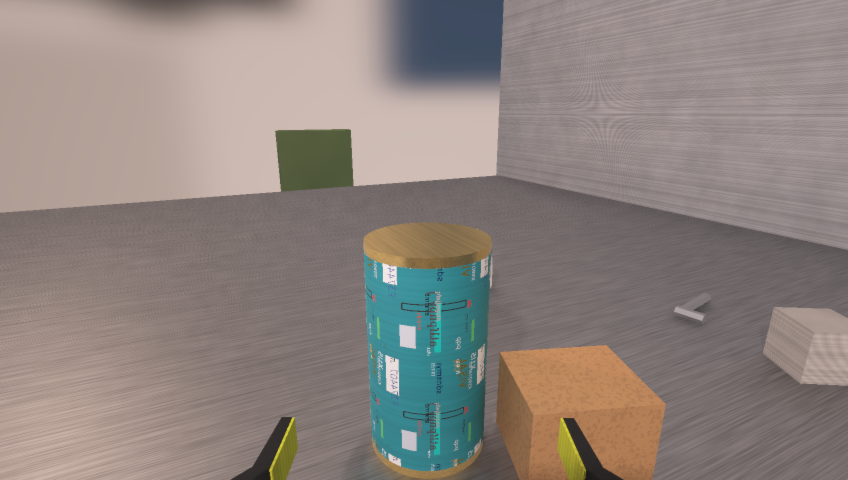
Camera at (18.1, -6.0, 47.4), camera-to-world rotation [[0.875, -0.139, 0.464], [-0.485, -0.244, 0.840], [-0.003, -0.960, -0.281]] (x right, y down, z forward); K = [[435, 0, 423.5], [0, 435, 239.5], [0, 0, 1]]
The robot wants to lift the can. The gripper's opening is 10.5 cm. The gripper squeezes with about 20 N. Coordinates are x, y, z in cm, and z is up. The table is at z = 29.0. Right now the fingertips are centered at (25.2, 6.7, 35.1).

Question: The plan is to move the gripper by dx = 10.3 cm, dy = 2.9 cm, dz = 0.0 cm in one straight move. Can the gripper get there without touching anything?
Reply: No

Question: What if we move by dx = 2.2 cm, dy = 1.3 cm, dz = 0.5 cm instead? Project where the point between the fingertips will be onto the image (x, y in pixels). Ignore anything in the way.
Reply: (456, 390)

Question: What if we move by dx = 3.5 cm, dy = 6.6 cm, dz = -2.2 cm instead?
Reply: (424, 373)
